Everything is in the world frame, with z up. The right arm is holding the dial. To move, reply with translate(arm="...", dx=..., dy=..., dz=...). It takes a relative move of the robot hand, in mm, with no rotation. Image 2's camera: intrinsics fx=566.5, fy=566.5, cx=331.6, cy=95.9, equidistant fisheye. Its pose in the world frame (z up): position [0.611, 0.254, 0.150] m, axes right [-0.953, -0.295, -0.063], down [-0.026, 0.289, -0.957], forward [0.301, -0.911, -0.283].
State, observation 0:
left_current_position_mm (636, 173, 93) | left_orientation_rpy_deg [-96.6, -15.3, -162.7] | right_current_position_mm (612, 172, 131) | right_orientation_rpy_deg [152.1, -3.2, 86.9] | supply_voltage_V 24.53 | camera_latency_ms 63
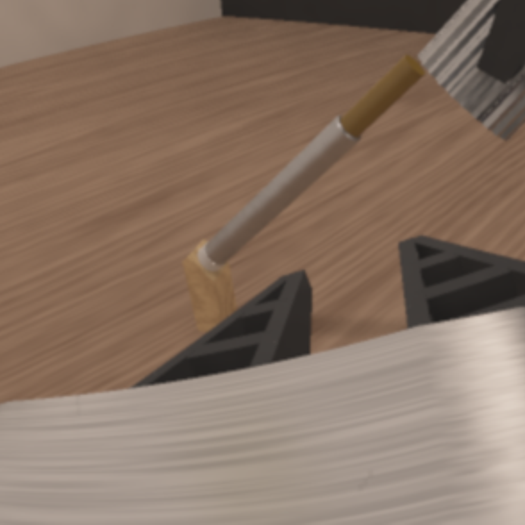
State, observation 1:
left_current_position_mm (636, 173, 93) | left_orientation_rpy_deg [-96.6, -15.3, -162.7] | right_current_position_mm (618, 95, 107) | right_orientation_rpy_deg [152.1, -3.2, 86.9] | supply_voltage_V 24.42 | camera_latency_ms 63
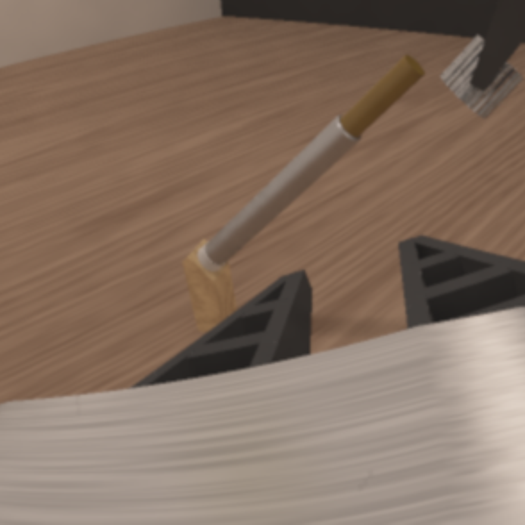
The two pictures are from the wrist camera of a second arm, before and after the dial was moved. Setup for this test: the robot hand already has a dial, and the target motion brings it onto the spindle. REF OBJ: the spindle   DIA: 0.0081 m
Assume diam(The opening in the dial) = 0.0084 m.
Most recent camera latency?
63 ms
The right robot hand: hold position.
translate(arm="right", dx=0, dy=0, dz=0)
